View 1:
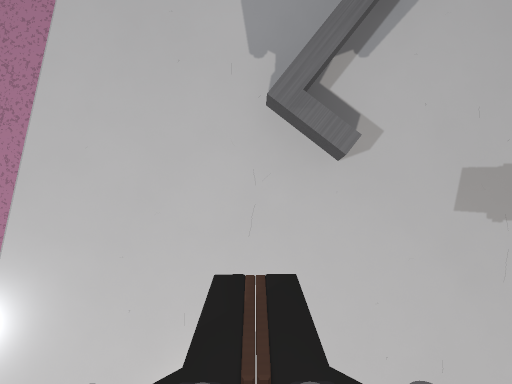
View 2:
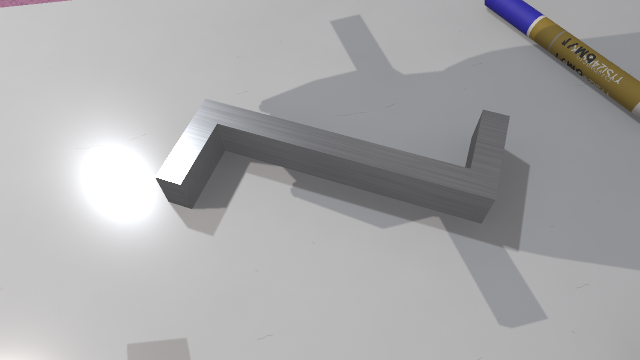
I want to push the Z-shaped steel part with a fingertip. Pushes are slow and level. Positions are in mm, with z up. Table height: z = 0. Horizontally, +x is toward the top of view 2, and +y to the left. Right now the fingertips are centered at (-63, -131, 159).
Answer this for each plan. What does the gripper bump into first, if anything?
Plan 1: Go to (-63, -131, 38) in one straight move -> Nothing
